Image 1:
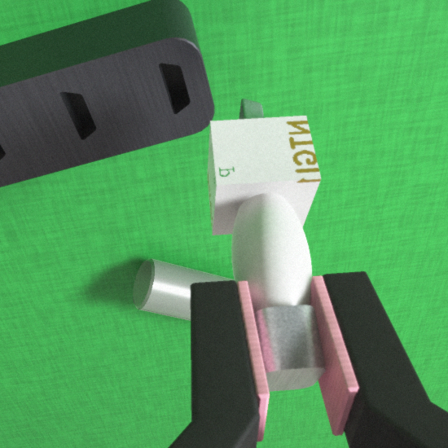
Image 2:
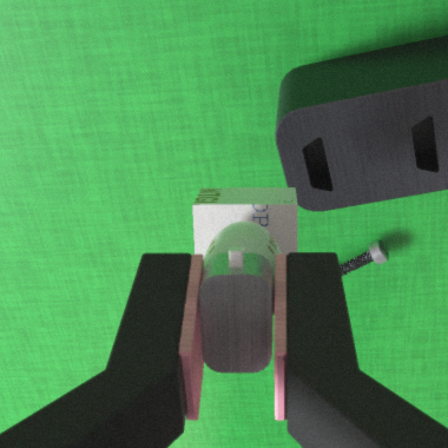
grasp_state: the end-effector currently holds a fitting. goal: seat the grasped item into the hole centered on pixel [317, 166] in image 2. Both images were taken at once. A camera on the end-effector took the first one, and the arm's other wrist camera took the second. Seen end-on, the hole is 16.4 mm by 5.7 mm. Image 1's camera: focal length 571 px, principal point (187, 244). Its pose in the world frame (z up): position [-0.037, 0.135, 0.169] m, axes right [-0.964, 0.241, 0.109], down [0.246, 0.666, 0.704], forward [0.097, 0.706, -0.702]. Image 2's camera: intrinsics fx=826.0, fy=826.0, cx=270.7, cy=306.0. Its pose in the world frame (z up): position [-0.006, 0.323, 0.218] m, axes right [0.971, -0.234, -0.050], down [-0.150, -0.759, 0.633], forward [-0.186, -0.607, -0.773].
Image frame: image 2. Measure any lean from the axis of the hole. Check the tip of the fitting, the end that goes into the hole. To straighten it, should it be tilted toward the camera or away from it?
Toward the camera
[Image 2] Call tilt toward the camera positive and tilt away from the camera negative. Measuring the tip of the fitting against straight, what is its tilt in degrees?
-18°
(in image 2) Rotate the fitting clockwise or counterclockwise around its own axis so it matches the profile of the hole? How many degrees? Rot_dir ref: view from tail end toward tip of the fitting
counterclockwise, 12°
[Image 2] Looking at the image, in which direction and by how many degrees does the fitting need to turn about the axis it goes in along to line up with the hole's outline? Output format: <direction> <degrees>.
counterclockwise 12
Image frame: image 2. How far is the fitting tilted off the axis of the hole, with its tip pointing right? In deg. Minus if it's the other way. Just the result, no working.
-1
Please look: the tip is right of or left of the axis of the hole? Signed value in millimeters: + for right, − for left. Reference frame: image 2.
-15.8
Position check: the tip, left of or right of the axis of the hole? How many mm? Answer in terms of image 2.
left, 15.8 mm
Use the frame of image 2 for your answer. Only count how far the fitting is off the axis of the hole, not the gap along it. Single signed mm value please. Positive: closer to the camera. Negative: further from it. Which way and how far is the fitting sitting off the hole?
-4.1
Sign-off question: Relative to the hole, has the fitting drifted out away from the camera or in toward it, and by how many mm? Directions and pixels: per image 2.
Out away from the camera, 4.1 mm
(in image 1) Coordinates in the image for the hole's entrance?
(176, 87)
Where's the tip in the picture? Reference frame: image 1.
(248, 118)
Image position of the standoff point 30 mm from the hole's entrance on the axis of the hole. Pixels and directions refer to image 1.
(187, 151)
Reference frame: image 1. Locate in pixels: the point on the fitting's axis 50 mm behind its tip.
(278, 309)
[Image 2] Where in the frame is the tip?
(250, 224)
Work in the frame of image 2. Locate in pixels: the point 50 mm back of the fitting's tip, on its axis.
(240, 295)
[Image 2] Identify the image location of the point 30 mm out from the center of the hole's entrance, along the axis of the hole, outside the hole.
(316, 230)
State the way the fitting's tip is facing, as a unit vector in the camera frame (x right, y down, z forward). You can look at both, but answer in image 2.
[0.02, -0.36, 0.93]
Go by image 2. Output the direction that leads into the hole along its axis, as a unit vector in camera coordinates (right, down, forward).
[0.05, -0.63, 0.77]
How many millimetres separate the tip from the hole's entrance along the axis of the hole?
23.0 mm
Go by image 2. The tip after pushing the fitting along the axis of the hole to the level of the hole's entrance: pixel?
(256, 176)
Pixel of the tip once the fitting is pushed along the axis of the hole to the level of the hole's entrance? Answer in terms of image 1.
(233, 72)
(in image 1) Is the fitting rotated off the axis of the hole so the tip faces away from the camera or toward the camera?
toward
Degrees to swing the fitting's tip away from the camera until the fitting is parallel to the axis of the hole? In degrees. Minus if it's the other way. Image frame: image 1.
17
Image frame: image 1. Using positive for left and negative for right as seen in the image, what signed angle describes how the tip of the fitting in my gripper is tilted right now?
-6°
